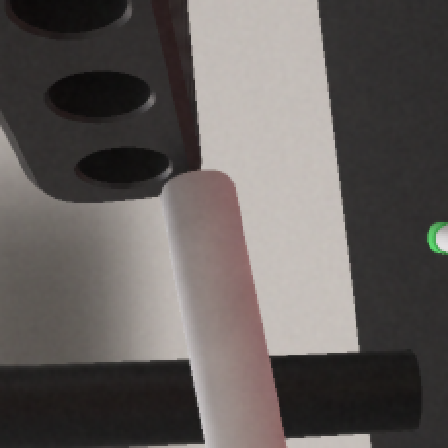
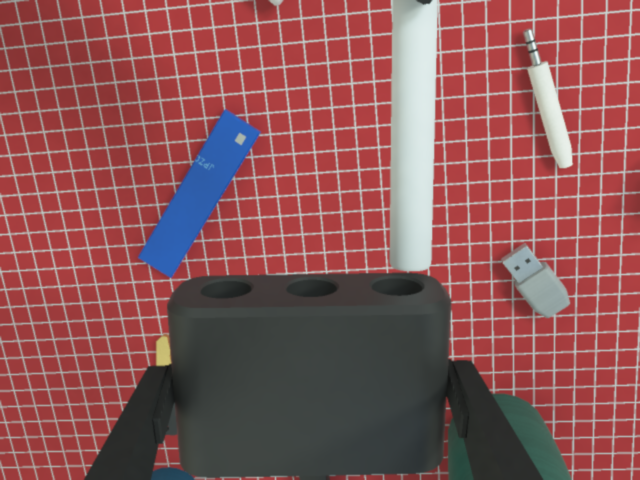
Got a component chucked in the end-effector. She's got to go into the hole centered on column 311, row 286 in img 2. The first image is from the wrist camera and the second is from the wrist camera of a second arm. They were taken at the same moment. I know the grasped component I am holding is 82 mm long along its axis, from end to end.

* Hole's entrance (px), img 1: (100, 98)
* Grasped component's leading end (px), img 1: (196, 185)
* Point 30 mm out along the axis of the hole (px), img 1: (116, 337)
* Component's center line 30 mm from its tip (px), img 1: (235, 392)
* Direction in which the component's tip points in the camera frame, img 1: [-0.20, -0.94, 0.26]
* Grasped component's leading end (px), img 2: (410, 266)
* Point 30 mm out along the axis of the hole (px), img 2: (310, 163)
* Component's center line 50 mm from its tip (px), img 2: (413, 61)
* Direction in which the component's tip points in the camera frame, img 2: [0.01, 0.98, 0.21]
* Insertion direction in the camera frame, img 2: [0.01, 0.95, 0.31]
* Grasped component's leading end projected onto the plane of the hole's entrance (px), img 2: (410, 271)
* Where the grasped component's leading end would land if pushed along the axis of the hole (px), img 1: (195, 176)
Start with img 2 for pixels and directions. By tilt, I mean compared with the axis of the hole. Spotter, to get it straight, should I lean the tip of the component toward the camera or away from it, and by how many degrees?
Away from the camera, 5°
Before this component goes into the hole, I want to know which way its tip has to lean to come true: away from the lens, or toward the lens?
Away from the lens
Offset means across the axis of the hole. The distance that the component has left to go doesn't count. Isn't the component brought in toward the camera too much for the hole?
No
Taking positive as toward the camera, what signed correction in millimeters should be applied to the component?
+11.1 mm
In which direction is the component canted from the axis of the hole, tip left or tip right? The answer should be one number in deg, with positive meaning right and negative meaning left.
0
